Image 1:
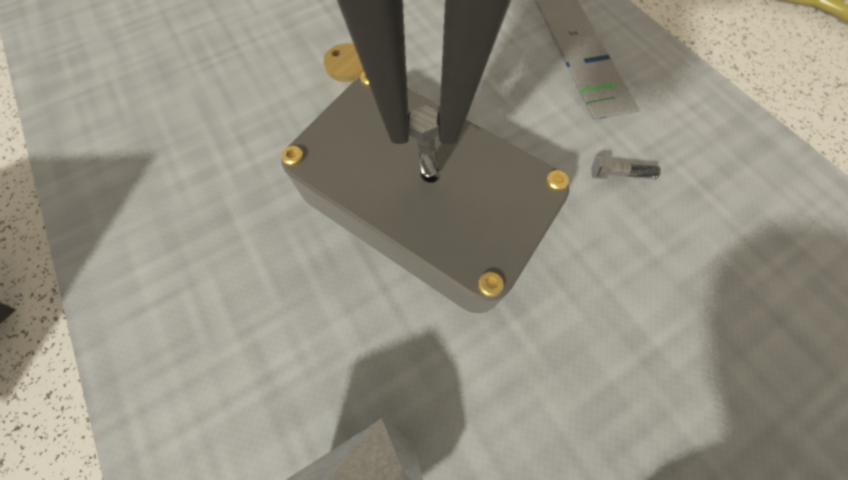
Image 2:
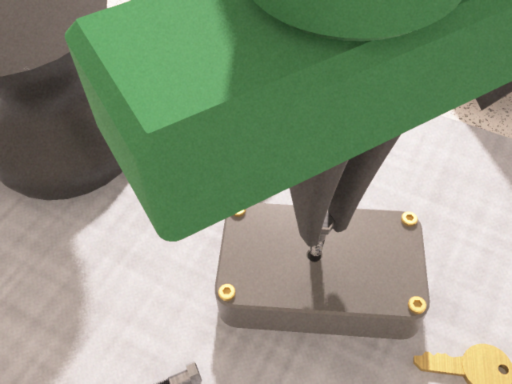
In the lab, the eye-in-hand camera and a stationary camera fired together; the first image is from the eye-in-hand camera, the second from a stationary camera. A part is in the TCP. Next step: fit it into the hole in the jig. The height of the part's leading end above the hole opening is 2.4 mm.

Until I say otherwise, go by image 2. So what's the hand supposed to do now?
Tilt the part's top 5° to the left, pivoting on its leading end. Shift the part 1 mm nearer to the camera. Then push it straight in.
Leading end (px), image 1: (429, 170)
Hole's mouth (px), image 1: (430, 173)
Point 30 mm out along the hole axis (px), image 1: (433, 103)
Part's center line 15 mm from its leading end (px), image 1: (425, 137)
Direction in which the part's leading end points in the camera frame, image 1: [0.08, 0.41, 0.91]
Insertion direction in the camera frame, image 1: [0.00, 0.37, 0.93]
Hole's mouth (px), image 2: (314, 255)
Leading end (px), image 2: (315, 251)
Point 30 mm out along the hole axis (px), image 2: (318, 213)
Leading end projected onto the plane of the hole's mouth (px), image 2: (315, 254)
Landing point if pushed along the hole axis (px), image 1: (429, 174)
